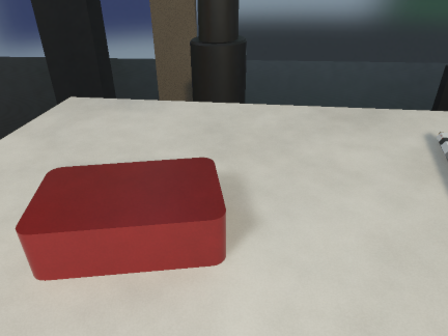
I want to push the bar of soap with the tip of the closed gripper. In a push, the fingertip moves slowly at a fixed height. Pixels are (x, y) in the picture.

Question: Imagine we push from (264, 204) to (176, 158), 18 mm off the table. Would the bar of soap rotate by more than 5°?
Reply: Yes.
